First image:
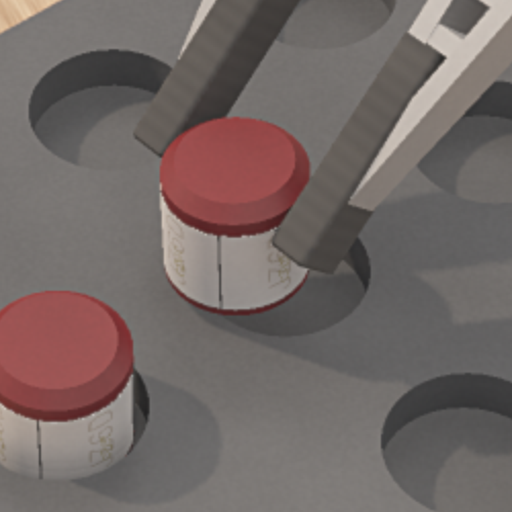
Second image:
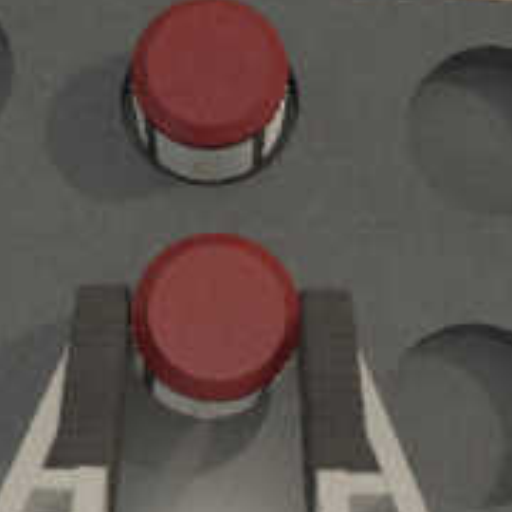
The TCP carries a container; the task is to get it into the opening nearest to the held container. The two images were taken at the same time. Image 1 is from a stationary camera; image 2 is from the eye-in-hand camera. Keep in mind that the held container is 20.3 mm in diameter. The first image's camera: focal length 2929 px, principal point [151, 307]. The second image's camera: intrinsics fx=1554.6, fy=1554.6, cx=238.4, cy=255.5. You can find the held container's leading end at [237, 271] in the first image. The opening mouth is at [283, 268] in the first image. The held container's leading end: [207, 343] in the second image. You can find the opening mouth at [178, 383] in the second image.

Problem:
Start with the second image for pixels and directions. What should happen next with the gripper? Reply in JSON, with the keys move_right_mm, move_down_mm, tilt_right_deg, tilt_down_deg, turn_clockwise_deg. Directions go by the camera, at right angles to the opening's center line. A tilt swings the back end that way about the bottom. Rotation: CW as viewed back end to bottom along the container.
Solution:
{"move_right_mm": -3.8, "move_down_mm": 5.2, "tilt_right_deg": -3, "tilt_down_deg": 0, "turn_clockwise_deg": 0}
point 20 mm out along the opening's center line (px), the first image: [287, 172]
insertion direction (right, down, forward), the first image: [0.01, 0.64, 0.77]
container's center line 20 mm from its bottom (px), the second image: [216, 315]
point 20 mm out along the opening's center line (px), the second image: [175, 358]
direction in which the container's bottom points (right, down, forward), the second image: [-0.07, 0.22, 0.97]
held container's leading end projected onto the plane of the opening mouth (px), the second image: [207, 344]
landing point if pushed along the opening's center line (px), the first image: [237, 273]
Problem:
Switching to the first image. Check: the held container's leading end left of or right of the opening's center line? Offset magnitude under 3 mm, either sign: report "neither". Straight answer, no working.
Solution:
left
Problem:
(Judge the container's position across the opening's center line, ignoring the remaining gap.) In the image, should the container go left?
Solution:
No
